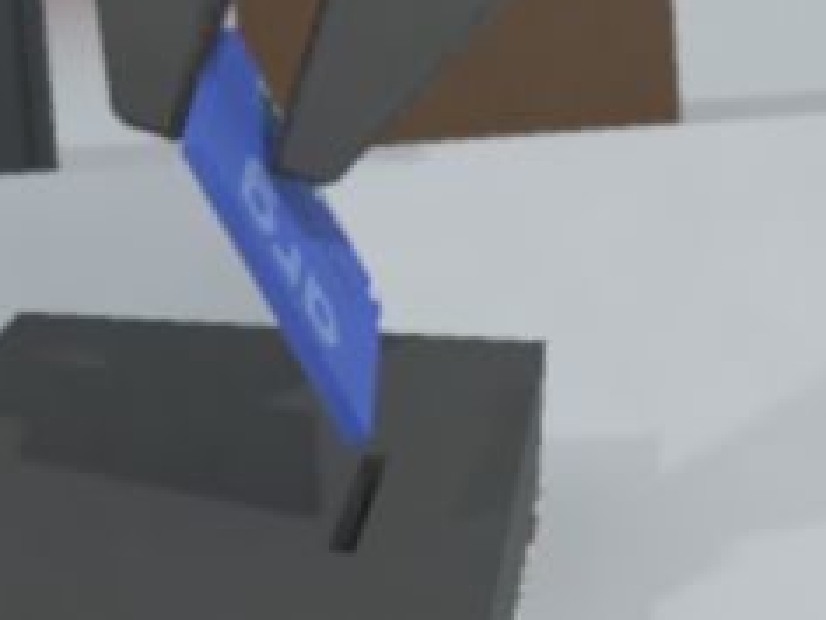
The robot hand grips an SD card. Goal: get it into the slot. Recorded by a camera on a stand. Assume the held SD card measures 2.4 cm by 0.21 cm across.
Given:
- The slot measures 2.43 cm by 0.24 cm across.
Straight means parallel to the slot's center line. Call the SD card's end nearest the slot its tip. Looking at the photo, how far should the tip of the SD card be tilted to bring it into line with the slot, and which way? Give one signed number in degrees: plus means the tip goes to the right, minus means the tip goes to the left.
-28°
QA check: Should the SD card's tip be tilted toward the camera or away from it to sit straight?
The tip should be tilted 12° toward the camera.
